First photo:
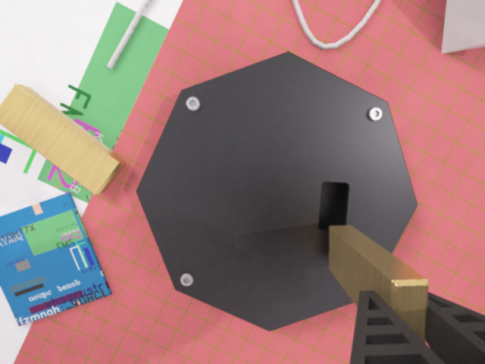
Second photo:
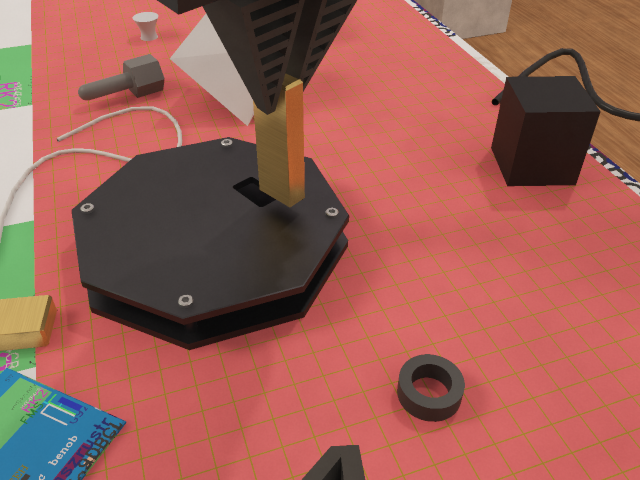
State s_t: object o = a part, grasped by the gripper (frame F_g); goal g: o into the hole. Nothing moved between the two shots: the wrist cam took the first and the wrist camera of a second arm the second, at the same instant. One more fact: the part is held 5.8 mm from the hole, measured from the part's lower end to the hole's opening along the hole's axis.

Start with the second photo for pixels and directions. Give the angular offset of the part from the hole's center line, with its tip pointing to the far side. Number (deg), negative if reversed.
0
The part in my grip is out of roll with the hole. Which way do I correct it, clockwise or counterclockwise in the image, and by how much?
Clockwise, by 4°.
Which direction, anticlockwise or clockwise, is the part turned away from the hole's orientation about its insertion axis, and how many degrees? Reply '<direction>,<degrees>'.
anticlockwise,4
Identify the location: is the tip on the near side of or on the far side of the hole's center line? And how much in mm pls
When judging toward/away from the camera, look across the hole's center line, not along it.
11.6 mm to the near side
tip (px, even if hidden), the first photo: (339, 246)
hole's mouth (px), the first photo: (333, 206)
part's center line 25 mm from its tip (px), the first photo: (361, 268)
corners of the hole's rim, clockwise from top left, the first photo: (321, 181), (349, 182), (345, 231), (317, 230)
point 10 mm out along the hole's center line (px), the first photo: (340, 211)
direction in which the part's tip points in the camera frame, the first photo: [-0.02, -0.12, 0.99]
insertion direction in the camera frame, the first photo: [-0.02, -0.12, 0.99]
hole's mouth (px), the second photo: (256, 191)
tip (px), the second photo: (282, 195)
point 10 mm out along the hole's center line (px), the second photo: (254, 174)
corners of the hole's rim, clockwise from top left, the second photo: (231, 186), (251, 176), (281, 196), (260, 208)
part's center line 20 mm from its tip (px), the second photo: (280, 158)
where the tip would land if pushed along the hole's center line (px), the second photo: (282, 205)
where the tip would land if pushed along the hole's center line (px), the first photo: (335, 242)
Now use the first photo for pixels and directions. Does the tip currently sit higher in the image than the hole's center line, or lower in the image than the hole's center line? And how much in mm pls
16.4 mm lower
